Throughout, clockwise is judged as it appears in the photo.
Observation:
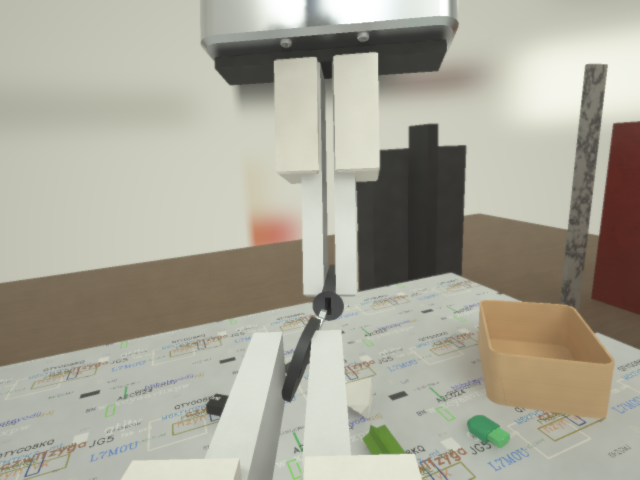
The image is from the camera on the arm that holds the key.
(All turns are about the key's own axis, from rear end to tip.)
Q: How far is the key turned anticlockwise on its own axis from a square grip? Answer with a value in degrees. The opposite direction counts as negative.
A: -19

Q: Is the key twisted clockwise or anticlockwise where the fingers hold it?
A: Clockwise
